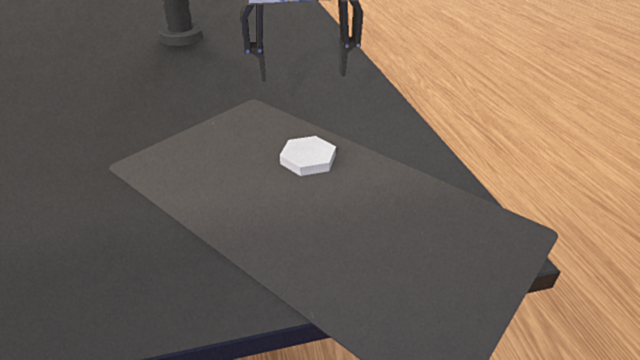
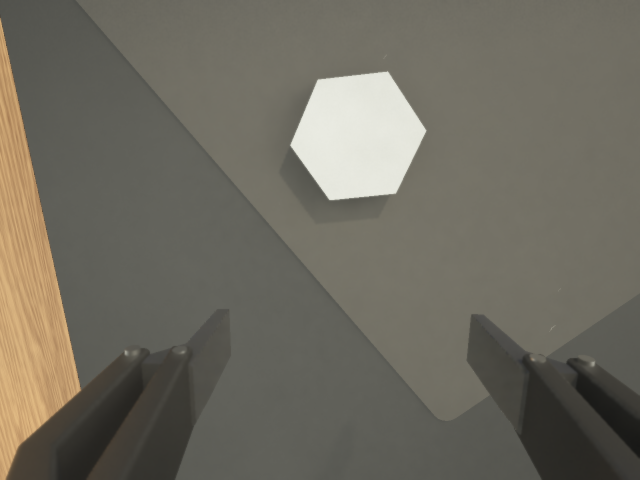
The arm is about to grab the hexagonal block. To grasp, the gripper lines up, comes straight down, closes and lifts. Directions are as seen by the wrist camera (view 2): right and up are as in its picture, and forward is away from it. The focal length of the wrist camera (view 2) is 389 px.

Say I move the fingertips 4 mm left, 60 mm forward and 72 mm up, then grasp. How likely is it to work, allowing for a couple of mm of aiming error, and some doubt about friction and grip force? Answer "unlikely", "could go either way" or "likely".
could go either way

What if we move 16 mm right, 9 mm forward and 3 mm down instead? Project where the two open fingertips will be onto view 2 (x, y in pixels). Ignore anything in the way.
(270, 334) and (496, 339)

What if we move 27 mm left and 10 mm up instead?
(168, 309) and (406, 314)

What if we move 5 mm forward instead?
(233, 329) and (463, 334)

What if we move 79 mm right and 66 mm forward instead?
(387, 306) and (559, 310)

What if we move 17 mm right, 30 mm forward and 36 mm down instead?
(278, 390) and (480, 394)

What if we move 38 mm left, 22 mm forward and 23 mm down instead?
(163, 368) and (373, 373)

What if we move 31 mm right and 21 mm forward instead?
(304, 322) and (516, 327)

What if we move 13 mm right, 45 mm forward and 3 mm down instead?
(272, 319) and (460, 323)
